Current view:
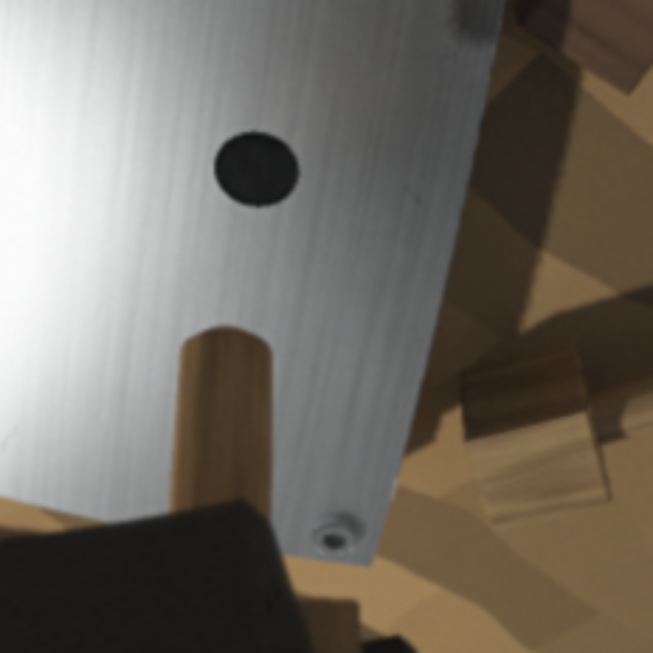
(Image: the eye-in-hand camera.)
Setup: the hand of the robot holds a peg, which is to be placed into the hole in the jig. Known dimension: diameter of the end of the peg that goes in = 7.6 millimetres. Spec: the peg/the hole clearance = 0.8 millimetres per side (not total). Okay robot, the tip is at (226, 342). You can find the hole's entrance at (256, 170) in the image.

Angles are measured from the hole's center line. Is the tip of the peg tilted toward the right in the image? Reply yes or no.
no
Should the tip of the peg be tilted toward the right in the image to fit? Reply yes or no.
yes
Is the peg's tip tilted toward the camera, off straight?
Yes.
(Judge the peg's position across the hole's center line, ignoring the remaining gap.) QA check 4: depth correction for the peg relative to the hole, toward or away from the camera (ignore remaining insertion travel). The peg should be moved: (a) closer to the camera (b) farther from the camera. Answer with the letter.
a
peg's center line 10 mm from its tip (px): (222, 440)
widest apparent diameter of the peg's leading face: 60 px
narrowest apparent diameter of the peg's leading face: 34 px
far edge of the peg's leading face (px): (220, 358)
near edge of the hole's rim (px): (266, 133)
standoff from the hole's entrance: 30.8 mm
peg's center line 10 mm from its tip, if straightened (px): (207, 411)
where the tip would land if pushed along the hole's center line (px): (269, 185)
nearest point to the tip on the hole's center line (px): (210, 324)
